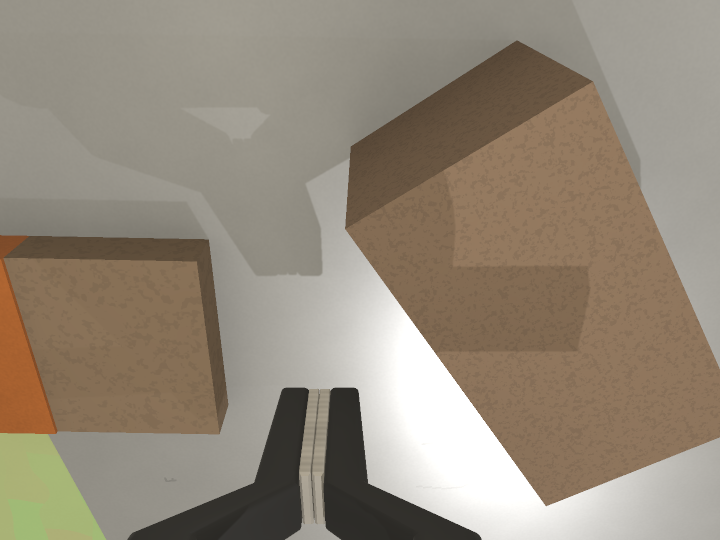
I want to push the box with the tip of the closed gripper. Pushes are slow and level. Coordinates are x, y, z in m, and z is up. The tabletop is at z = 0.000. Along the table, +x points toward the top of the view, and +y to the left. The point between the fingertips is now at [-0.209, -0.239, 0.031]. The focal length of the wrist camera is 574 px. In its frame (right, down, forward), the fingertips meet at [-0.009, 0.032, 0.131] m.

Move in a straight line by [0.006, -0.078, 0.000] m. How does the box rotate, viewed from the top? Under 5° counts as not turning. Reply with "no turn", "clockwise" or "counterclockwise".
counterclockwise

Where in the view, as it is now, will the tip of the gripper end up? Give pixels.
[671, 391]

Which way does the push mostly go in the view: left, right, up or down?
right

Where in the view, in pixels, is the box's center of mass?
[531, 275]

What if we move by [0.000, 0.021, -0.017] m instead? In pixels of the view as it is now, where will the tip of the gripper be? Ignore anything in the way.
[241, 365]

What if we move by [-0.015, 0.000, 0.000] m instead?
[323, 459]
